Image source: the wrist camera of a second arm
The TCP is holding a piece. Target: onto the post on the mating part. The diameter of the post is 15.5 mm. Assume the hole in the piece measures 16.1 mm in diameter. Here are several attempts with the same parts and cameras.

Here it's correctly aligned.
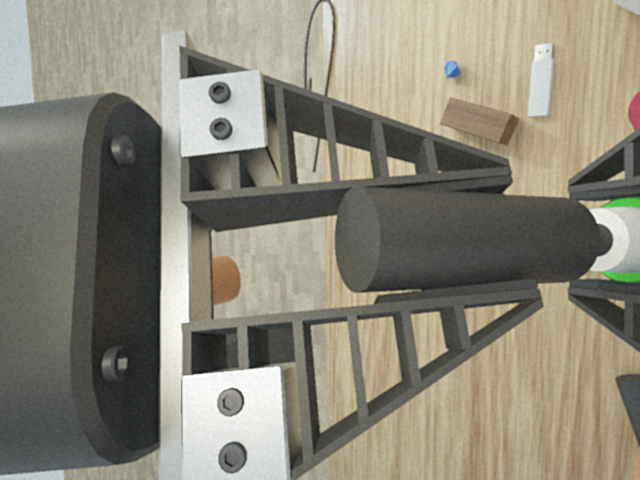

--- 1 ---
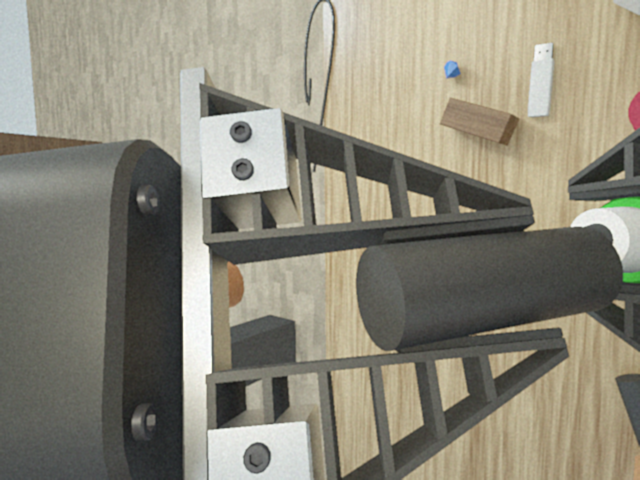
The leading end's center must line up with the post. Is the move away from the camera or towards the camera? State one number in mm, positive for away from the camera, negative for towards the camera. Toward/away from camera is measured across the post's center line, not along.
1.5

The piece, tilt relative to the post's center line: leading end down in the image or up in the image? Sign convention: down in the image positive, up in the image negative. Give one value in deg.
-5

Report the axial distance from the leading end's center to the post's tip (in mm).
0.9

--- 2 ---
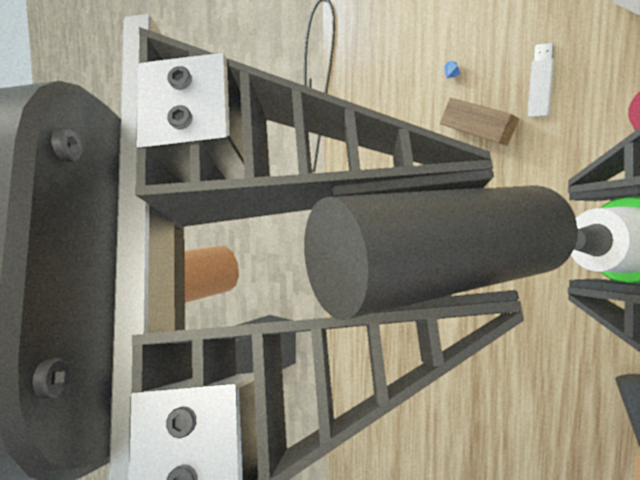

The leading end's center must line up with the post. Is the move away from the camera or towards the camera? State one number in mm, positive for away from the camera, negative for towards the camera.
0.5

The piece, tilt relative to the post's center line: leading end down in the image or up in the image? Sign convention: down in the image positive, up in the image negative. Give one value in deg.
-6

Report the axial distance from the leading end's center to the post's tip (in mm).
13.0

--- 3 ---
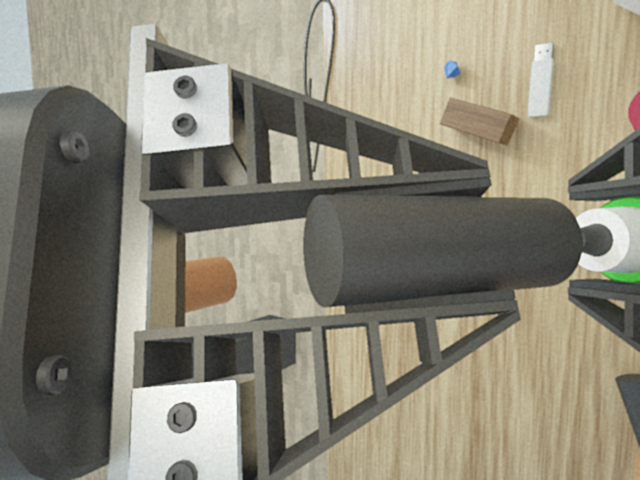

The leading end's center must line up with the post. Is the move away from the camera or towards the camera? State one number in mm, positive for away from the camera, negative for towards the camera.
1.5

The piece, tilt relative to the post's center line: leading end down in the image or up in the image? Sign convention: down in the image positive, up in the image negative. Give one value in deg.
-2

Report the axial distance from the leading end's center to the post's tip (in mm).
11.8
